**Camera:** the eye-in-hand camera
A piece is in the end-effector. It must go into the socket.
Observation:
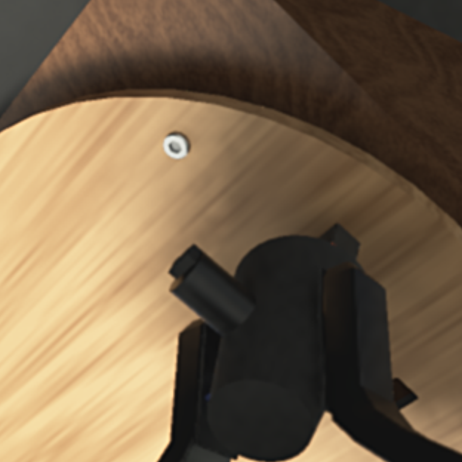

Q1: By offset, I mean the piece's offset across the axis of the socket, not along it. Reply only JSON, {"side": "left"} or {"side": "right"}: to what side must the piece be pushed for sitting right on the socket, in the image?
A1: {"side": "right"}

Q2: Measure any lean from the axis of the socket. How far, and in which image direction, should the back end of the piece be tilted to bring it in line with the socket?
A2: 5.6° to the left

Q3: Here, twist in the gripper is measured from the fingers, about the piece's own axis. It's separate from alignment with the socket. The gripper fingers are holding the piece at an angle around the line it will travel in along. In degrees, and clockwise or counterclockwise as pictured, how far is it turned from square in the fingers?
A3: 14.2 degrees, counterclockwise

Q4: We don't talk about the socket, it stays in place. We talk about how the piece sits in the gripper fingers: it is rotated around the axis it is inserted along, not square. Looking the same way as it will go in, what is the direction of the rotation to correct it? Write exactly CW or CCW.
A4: CW

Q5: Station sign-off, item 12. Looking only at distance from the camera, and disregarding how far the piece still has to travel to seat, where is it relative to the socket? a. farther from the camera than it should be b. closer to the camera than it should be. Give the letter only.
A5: b

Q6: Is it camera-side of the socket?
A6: Yes.
